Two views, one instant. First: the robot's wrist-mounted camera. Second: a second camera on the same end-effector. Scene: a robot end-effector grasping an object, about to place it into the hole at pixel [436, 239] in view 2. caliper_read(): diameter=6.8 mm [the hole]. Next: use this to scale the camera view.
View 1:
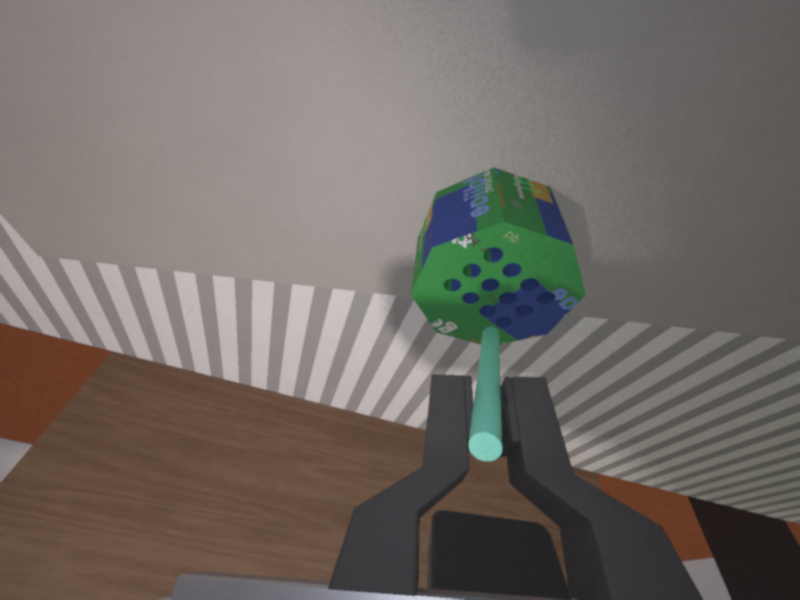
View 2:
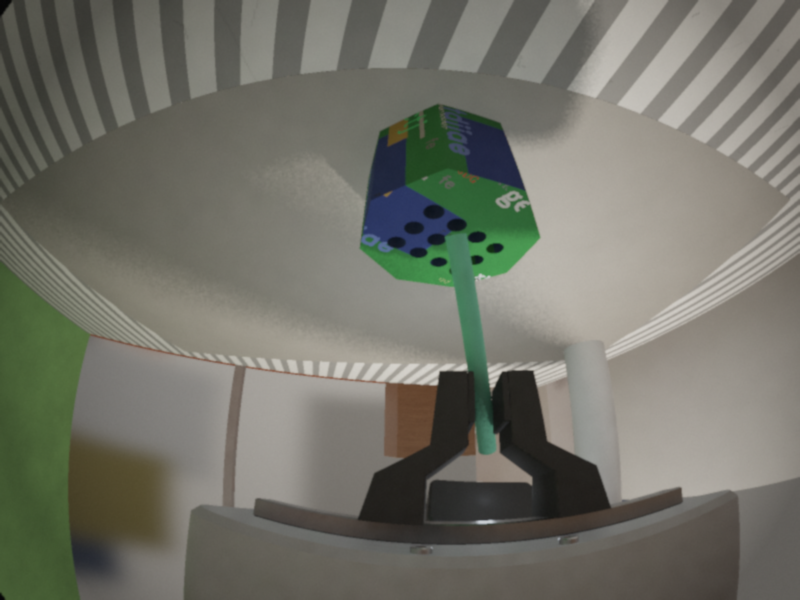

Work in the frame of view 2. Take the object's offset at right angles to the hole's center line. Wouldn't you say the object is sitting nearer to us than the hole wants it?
Yes
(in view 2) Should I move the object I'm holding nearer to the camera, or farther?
I should move it farther.
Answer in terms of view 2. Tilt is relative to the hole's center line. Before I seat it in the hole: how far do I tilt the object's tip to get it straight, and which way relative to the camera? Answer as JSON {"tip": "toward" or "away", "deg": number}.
{"tip": "away", "deg": 32}
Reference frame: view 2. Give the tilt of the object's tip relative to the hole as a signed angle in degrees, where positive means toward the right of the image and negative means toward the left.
-6°
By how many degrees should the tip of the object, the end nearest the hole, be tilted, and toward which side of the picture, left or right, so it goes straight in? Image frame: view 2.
6° to the right
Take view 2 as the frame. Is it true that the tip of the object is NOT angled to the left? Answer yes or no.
no
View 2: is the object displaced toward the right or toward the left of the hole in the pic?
toward the right
